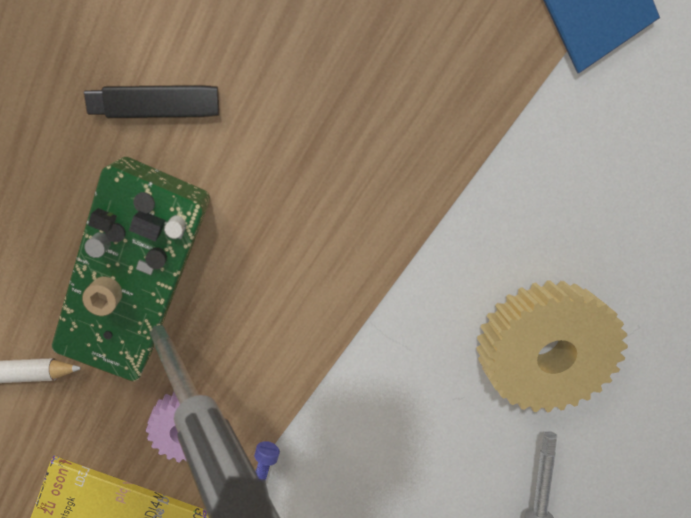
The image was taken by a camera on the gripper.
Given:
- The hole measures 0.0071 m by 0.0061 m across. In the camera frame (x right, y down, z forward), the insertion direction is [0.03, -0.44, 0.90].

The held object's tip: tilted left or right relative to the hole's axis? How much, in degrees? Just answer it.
Left, 25°

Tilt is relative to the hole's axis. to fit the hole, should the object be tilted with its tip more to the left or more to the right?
right

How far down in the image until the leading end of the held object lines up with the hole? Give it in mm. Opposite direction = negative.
-10.0

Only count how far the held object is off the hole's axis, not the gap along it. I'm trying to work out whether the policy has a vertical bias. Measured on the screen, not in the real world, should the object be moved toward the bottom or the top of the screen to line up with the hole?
Top

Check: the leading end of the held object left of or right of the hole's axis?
Right

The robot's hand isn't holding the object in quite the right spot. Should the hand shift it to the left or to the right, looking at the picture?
It should shift it to the left.

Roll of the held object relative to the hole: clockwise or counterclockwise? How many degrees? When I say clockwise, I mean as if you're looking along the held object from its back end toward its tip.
Counterclockwise, 18°

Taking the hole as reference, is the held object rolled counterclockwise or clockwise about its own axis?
Counterclockwise

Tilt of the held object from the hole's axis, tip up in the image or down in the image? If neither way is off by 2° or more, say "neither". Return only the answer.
Up
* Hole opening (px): [99, 300]
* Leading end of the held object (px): [158, 331]
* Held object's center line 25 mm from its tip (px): [174, 367]
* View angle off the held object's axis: 31°
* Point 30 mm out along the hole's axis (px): [68, 338]
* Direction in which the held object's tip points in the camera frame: [-0.39, -0.45, 0.80]
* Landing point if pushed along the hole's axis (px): [160, 326]
